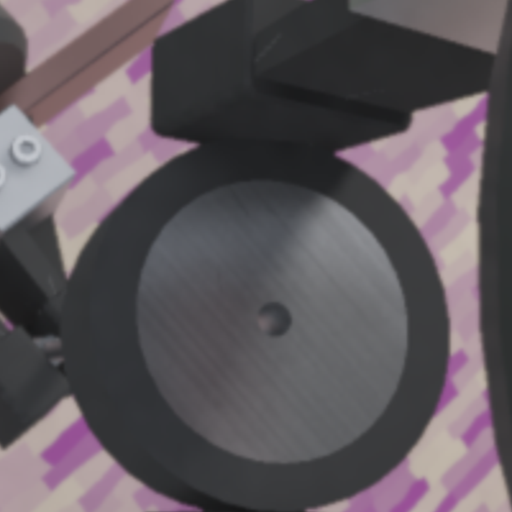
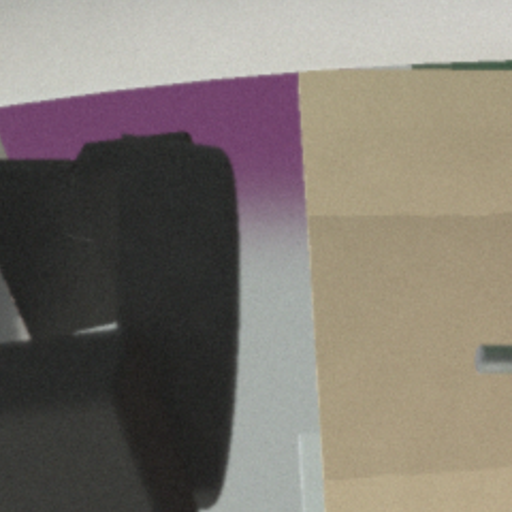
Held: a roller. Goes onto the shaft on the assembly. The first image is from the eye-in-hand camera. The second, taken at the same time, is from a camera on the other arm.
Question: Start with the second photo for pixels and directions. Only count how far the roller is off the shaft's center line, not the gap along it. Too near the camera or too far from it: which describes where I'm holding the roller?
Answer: Too far from it.
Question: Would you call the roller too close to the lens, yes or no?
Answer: No
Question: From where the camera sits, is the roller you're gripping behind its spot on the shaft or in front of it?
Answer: Behind
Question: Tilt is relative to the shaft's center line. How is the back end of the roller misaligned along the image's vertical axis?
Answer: Tilted up
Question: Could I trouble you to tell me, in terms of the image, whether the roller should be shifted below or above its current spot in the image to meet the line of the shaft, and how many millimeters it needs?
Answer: Below, 3 mm
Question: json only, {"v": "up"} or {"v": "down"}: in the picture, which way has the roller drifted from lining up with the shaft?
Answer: {"v": "up"}
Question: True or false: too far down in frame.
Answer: False
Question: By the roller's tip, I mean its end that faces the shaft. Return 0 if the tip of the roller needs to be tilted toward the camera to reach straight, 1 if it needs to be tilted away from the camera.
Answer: 0
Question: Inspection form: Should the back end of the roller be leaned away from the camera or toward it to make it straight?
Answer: The back end should be leaned 10.6° away from the camera.
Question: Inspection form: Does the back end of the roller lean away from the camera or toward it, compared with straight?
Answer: The back end leans 10.6° toward the camera.
